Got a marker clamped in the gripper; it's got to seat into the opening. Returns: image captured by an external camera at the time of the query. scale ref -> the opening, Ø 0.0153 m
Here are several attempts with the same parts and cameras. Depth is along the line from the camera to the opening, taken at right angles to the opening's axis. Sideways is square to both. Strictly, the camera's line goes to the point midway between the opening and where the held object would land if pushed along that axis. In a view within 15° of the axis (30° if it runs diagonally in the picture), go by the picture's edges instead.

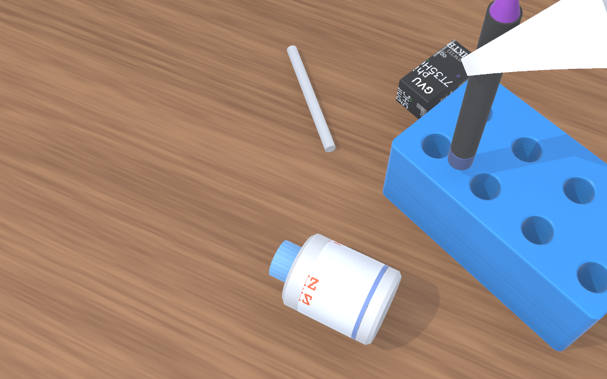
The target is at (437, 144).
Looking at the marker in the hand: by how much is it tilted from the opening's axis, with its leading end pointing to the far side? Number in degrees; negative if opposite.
+3
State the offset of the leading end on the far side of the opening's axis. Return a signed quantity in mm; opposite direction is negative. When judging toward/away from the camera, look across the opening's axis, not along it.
-10.9
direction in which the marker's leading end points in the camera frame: [0.05, 0.47, 0.88]
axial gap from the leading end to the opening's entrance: 8.8 mm

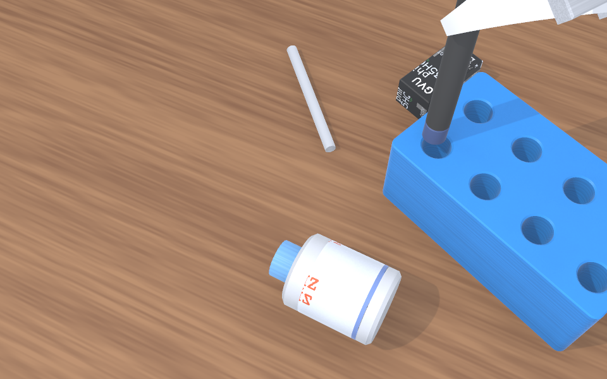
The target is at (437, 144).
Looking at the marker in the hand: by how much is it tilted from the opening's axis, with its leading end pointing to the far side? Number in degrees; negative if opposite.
-5
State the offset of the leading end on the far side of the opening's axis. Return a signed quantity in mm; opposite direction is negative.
+4.2
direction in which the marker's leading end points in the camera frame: [-0.02, 0.56, 0.83]
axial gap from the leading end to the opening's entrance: 0.6 mm

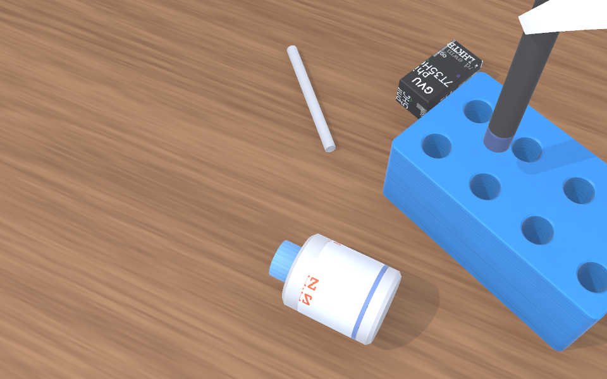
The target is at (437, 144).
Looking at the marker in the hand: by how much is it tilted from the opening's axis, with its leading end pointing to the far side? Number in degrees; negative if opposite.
-3
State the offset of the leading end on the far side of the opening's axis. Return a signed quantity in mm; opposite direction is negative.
-8.4
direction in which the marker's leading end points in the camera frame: [0.00, 0.54, 0.84]
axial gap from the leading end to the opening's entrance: 28.7 mm
